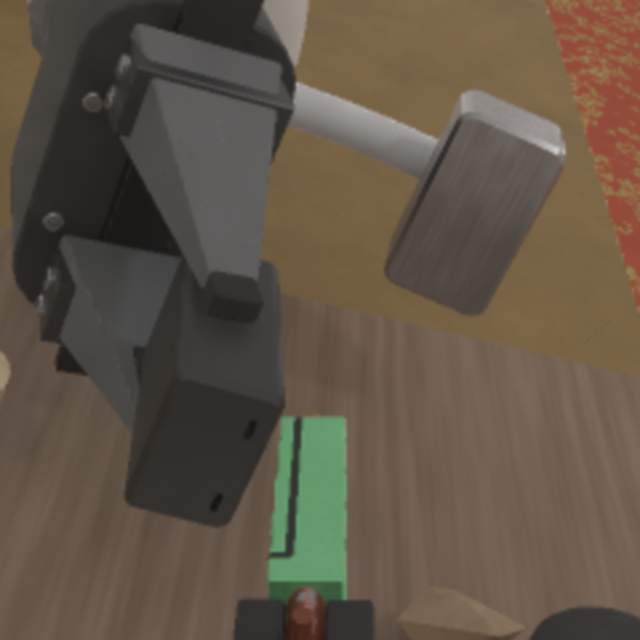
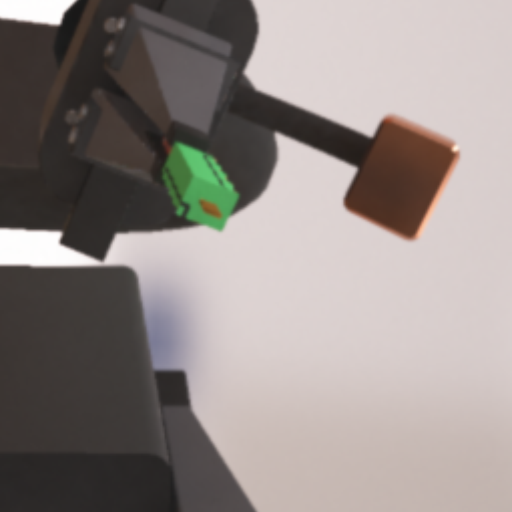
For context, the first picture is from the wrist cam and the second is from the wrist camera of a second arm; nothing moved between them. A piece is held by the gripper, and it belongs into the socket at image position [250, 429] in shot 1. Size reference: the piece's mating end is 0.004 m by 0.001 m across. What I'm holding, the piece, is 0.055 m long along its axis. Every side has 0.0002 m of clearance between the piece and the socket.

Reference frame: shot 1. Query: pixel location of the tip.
(314, 422)
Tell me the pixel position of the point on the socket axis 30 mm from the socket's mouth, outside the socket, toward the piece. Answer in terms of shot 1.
(250, 562)
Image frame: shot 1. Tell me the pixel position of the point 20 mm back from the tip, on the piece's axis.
(310, 524)
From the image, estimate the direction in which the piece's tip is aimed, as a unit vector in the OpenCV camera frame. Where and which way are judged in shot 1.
[0.02, -0.42, 0.91]
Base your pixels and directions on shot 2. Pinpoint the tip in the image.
(212, 213)
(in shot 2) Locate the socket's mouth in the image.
(89, 284)
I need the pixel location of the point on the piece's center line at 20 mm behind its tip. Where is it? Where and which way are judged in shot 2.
(196, 182)
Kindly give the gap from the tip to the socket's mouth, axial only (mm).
28 mm
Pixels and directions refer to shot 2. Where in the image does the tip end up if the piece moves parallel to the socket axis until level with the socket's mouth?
(241, 284)
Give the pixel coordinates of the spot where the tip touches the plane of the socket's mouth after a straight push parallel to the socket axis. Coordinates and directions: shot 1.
(305, 313)
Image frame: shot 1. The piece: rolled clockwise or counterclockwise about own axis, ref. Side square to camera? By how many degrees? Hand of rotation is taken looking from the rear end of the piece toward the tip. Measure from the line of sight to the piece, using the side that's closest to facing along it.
Unclear from this view: probably between 17.0 degrees clockwise and 17.0 degrees counterclockwise. A closer look or another angle would help.
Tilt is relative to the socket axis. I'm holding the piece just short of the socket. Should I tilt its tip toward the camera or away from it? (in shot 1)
Toward the camera.
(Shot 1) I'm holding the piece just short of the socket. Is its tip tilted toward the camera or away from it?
Away from the camera.
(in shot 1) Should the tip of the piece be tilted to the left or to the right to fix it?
The tip should be tilted to the left.
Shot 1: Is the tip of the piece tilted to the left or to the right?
The tip is tilted to the right.
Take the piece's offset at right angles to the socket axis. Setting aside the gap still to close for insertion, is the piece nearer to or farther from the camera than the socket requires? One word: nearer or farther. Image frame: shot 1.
nearer
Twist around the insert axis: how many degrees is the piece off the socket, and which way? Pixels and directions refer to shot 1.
22.5°, counterclockwise
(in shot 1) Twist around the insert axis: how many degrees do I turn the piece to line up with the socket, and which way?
22.5°, clockwise
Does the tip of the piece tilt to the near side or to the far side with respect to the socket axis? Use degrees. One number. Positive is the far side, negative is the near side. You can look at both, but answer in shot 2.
-4.9
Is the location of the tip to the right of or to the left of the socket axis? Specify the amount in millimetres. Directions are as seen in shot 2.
Right, 25 mm
